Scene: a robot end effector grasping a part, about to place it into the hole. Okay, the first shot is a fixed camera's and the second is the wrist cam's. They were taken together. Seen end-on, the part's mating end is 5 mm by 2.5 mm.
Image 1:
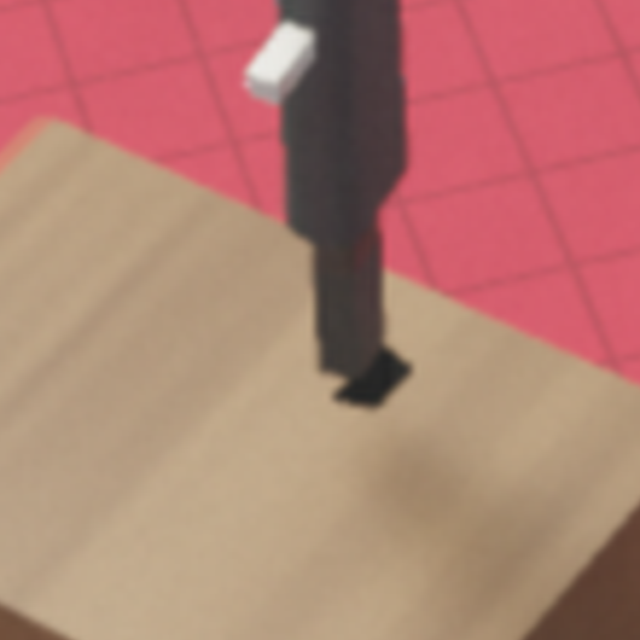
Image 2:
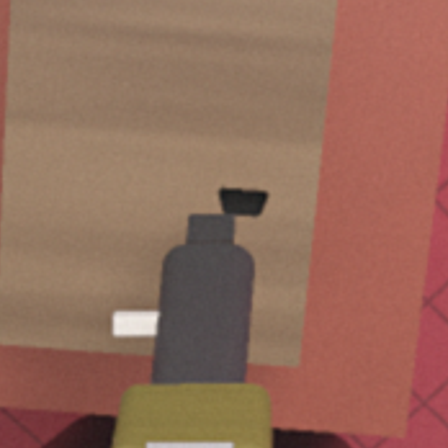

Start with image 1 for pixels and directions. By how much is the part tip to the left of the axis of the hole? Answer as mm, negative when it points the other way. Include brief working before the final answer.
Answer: Tip at [355, 352], hole at [375, 380]
Gap along the axis ≈ 5.8 mm
Pushed straight in, it lands at [359, 420]
Its miss has a component of 19.2 px to the left
Scale that way ≈ 16.67 px/mm
Offset = 19.2 / 16.67 = 1.2 mm
Answer: 1.2
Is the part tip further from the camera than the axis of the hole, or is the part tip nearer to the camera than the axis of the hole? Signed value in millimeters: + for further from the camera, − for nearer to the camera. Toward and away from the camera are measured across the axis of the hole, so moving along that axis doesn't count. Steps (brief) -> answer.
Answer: Image 1: tip at [355, 352], hole at [375, 380]
Image 2: tip at [212, 224], hole at [242, 202]
Let g be the gap along the axis, d the offset away from image 1's camera, and s the offset to the right in image 1
s ≈ -1.1 mm
In image 1 it looks 1.7 mm out along the axis: 0.69 g + 0.73 d = 1.7
In image 2 it looks -3.4 mm across the axis (right is positive): 0.88 d + 0.48 s = -3.4
Solving: g = 5.9 mm, d = -3.3 mm
Answer: -3.3
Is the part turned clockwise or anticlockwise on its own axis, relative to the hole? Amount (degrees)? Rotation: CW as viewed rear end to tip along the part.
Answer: 6 degrees anticlockwise
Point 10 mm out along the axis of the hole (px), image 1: [369, 262]
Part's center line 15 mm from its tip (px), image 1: [346, 175]
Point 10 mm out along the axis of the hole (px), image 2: [244, 228]
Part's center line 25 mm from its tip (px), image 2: [204, 306]
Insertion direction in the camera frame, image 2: [0.01, -0.33, 0.94]
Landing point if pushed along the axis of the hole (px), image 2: [212, 209]
